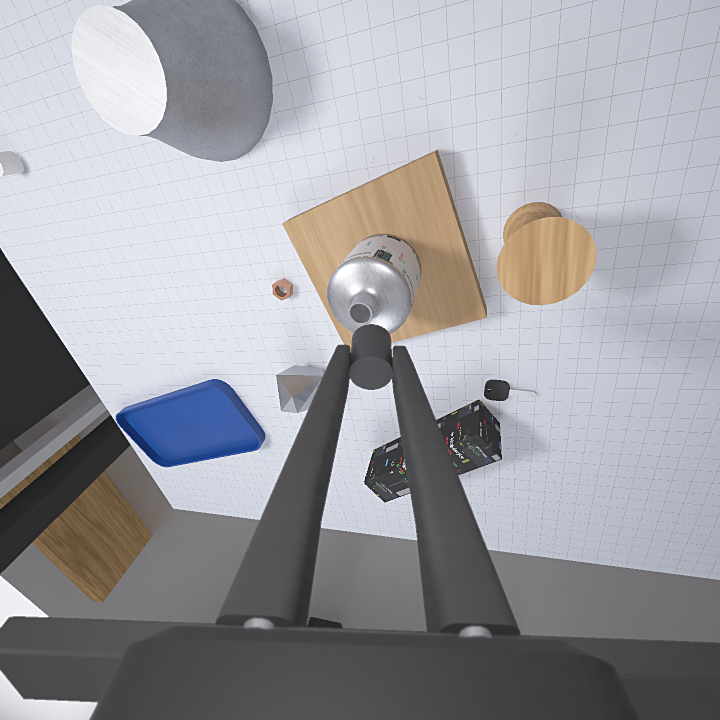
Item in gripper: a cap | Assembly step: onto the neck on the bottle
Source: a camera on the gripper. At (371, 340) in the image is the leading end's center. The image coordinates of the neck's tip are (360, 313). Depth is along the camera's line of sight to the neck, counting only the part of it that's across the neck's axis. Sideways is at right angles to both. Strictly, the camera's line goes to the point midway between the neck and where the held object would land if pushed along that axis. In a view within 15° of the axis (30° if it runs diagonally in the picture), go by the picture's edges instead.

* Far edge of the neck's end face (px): (355, 323)
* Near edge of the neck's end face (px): (365, 303)
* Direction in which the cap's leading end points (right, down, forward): [0.03, -0.62, 0.78]
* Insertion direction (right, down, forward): [0.25, -0.54, 0.80]
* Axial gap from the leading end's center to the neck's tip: 44.7 mm
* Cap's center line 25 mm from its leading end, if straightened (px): (358, 368)
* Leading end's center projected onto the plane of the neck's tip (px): (389, 301)
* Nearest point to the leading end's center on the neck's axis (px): (338, 352)
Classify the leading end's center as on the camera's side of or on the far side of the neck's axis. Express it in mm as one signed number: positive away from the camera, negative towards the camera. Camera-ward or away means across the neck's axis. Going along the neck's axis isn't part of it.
-16.1
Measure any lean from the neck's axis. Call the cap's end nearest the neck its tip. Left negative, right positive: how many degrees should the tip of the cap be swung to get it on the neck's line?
13°
